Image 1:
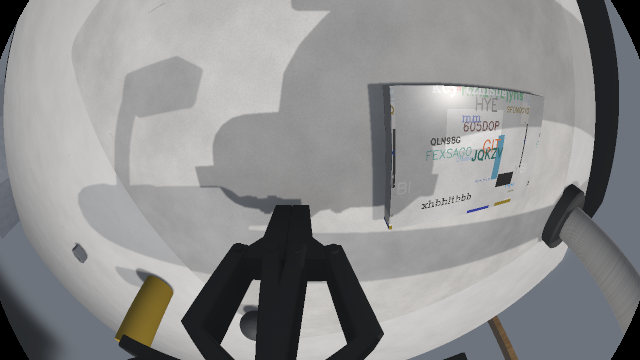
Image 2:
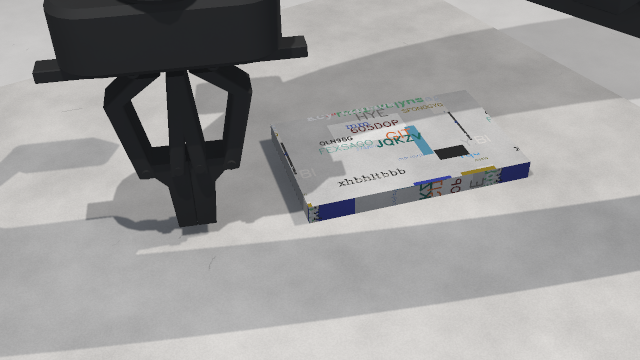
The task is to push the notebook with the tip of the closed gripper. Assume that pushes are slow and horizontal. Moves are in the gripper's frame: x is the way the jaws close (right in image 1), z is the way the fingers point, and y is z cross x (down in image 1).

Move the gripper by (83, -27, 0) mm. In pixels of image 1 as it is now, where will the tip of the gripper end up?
(436, 171)

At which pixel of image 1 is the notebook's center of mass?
(479, 153)

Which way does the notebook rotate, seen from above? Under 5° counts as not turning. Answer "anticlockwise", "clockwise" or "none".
none
